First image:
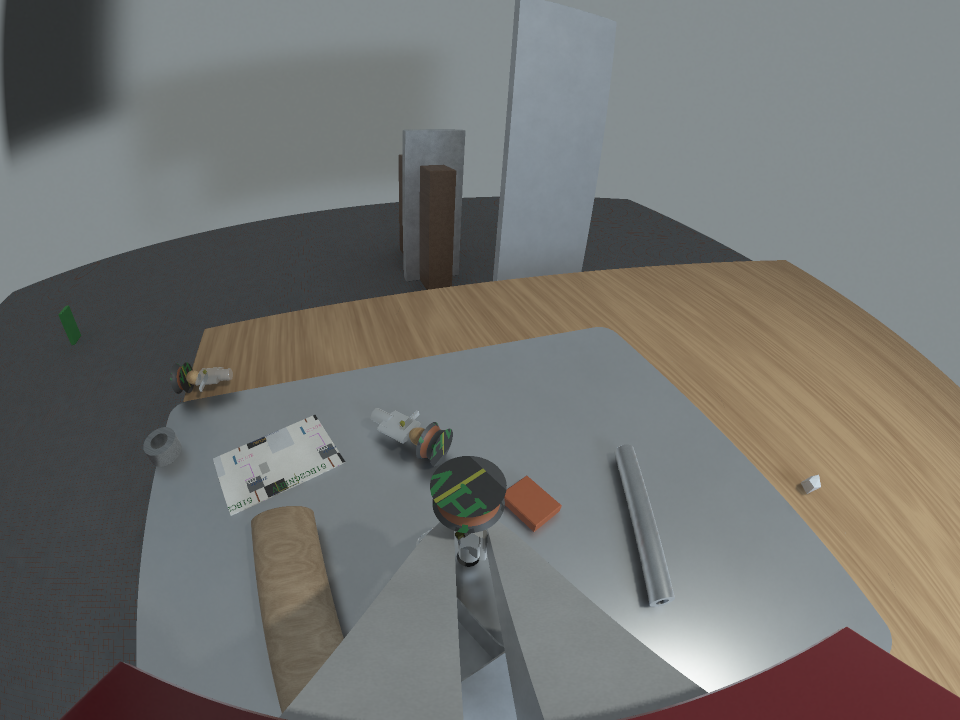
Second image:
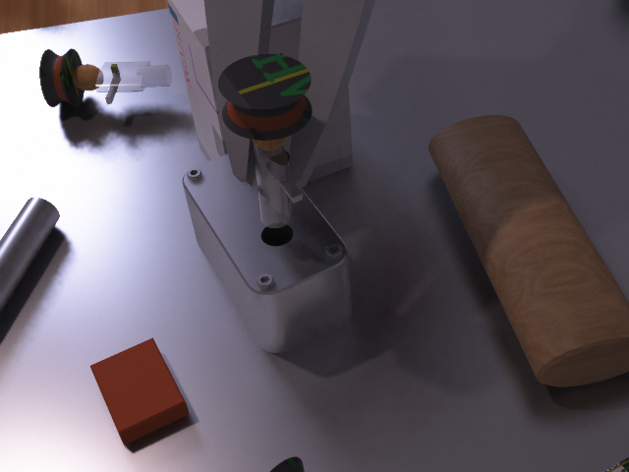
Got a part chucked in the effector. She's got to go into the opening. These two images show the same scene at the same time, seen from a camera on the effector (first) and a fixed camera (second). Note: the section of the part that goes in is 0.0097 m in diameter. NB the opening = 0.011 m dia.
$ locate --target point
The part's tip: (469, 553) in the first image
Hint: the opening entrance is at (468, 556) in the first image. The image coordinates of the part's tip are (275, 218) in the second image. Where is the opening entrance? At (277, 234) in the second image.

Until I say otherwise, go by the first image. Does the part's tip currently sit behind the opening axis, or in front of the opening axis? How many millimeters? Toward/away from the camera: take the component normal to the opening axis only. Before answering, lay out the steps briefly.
The first image: lower end at (469, 553), opening at (468, 556)
The second image: lower end at (275, 218), opening at (277, 234)
Let g be the gap along the axis, d the offset away from the first image's camera, and s the offset to the right in the first image
s ≈ 0.3 mm
In the first image it looks 1.4 mm out along the axis: 0.43 g + 0.9 d = 1.4
In the second image it looks 5.3 mm out along the axis: 0.7 g - 0.65 d + 0.29 s = 5.3
Solving: g = 6.2 mm, d = -1.4 mm
Answer: in front, 1.4 mm
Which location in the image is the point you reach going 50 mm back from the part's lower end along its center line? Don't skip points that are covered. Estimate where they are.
(468, 493)
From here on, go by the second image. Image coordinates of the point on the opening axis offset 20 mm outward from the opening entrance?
(270, 190)
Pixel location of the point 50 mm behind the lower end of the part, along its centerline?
(265, 96)
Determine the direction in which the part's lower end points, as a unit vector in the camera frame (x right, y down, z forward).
[0.03, 0.69, 0.72]
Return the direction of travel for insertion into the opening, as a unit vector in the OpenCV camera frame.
[0.07, 0.69, 0.72]
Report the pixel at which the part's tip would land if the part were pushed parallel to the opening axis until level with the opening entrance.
(277, 231)
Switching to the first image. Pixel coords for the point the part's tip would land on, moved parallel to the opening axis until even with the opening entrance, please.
(468, 559)
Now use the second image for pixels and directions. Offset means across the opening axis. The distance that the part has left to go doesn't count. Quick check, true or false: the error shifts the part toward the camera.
False
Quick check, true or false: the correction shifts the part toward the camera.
True
